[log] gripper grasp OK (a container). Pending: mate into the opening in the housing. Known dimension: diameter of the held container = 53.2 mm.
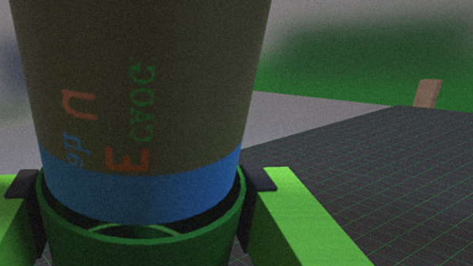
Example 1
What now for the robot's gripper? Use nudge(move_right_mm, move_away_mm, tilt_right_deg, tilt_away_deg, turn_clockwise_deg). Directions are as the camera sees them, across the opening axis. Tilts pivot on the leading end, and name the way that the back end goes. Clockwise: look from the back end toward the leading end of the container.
nudge(0.4, -0.6, 0, 0, 0)
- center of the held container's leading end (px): [139, 170]
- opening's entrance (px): [140, 172]
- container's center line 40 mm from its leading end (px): [139, 11]
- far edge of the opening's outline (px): [140, 129]
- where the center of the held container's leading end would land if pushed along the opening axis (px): [139, 171]
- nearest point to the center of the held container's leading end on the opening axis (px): [140, 171]
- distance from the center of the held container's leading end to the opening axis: 0.7 mm
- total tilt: 0°
